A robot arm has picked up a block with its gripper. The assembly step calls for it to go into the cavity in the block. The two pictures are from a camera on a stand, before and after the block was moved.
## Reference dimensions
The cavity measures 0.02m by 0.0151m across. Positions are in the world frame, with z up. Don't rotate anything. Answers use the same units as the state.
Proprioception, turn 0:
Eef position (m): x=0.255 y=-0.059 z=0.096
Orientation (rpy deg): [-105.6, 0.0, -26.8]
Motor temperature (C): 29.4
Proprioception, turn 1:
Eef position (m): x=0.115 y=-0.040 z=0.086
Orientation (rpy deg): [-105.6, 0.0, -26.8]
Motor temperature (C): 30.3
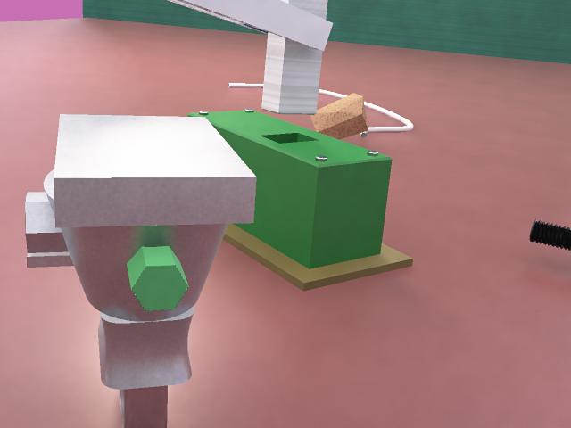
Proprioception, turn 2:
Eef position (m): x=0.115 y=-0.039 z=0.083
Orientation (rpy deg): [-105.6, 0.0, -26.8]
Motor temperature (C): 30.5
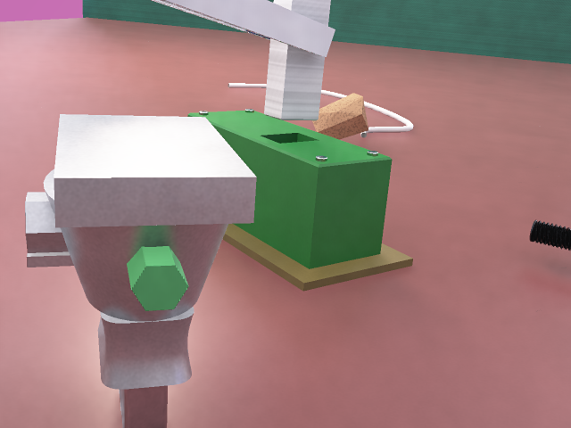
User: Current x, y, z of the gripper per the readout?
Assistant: x=0.115 y=-0.039 z=0.083
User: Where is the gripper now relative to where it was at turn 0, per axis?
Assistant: x=-0.140 y=0.020 z=-0.013
